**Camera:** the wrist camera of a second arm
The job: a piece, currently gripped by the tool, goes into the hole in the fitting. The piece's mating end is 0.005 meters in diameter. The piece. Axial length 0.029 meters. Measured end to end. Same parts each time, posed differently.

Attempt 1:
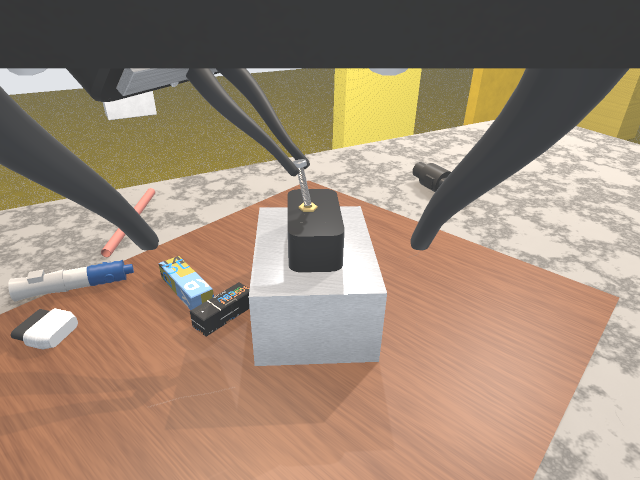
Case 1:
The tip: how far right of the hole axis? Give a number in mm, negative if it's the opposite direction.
-0.1
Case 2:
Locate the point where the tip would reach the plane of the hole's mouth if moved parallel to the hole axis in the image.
[307, 206]
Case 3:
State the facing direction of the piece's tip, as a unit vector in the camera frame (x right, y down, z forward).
[0.19, 0.90, 0.39]
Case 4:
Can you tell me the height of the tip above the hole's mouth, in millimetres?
1.0

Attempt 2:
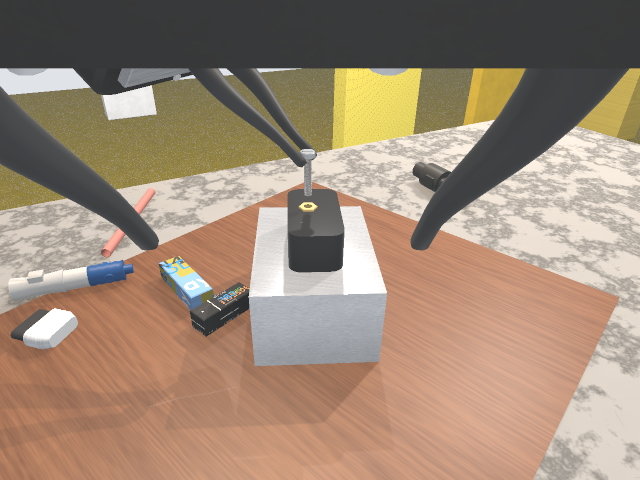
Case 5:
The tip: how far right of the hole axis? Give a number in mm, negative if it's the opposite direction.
0.0
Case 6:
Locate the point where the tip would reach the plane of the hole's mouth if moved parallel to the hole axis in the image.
[308, 206]
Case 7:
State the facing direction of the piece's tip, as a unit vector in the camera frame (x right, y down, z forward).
[0.00, 0.85, 0.52]
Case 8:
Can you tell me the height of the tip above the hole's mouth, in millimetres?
8.1

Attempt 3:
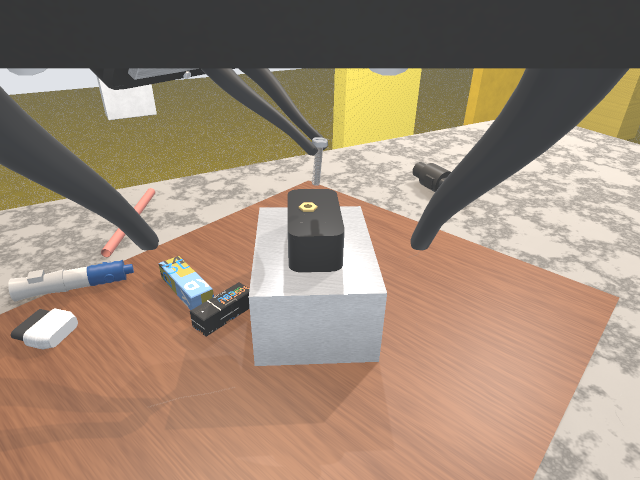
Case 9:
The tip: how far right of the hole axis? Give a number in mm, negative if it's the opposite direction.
4.9
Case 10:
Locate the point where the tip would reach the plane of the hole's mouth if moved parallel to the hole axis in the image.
[315, 205]
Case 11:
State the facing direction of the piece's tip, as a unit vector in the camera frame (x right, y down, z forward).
[-0.09, 0.85, 0.52]
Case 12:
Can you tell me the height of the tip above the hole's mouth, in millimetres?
15.3

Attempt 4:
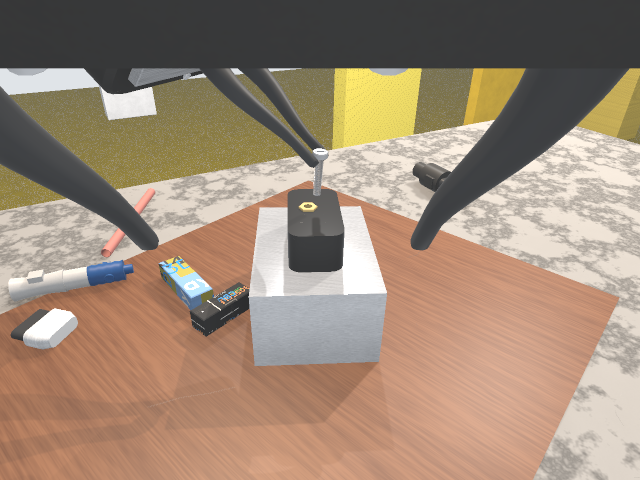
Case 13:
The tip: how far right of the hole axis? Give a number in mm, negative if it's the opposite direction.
5.4
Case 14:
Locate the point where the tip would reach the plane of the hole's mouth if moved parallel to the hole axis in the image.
[316, 208]
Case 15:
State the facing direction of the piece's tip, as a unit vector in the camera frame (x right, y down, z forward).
[-0.08, 0.81, 0.58]
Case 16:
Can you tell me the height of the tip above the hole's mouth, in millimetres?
9.9

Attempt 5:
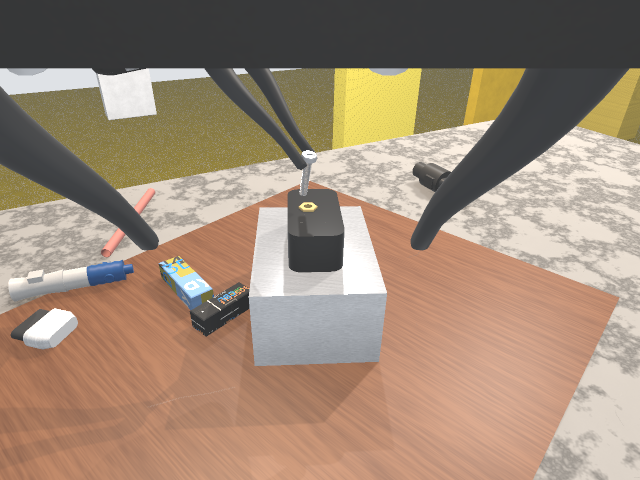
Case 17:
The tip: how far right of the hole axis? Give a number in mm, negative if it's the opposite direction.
-3.2
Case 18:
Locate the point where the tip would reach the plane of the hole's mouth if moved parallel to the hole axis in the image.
[303, 206]
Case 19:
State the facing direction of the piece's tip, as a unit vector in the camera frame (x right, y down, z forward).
[-0.16, 0.74, 0.66]
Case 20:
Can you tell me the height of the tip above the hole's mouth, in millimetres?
9.2

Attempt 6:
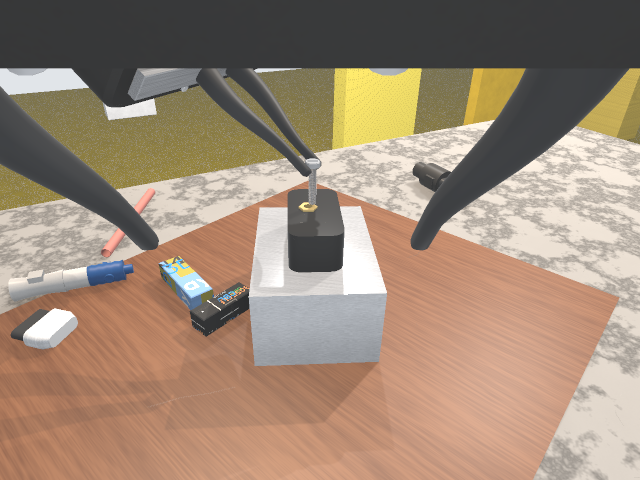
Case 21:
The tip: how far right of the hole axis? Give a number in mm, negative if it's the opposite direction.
2.8
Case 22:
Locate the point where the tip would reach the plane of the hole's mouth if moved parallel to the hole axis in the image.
[312, 205]
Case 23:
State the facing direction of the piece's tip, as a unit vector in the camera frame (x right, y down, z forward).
[-0.01, 0.85, 0.52]
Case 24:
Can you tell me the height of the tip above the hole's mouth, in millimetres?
1.3

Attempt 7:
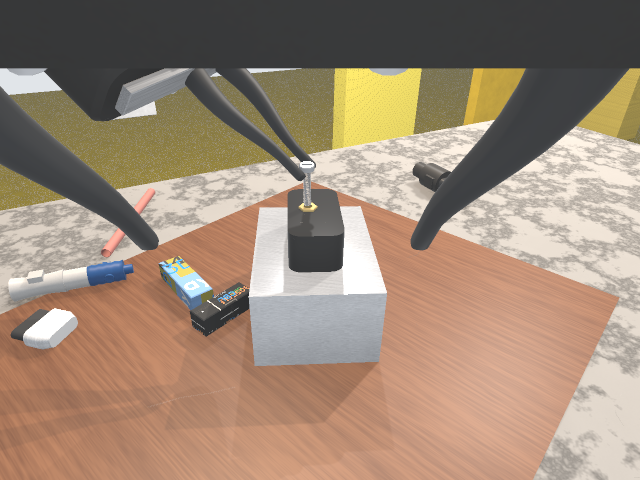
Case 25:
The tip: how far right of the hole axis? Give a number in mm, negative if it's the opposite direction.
-0.4
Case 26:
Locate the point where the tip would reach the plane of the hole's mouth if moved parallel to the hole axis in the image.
[307, 205]
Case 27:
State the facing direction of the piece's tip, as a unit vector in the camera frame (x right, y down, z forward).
[0.00, 0.78, 0.62]
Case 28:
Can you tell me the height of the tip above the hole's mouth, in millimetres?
0.7

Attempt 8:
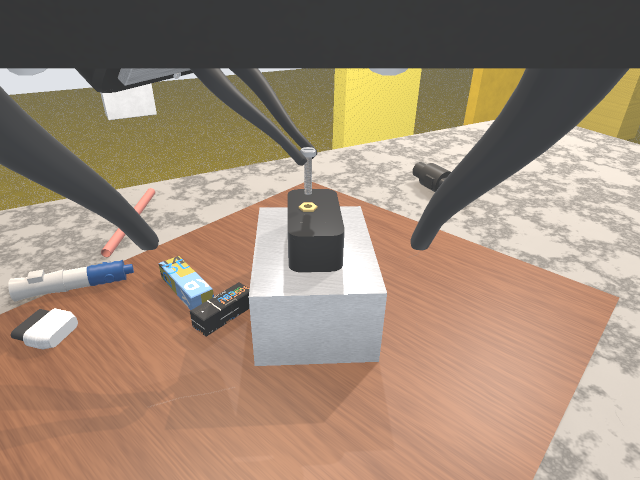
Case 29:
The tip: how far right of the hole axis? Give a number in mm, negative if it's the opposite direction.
0.0
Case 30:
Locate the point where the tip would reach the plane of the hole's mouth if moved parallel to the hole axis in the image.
[308, 206]
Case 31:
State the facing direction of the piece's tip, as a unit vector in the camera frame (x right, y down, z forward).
[-0.01, 0.85, 0.52]
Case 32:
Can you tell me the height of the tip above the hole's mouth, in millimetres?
9.1
